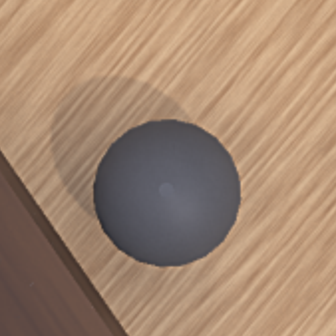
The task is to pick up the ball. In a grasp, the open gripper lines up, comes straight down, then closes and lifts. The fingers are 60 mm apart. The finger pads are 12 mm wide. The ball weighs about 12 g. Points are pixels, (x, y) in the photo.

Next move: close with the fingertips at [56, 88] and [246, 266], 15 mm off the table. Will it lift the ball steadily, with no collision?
Yes.
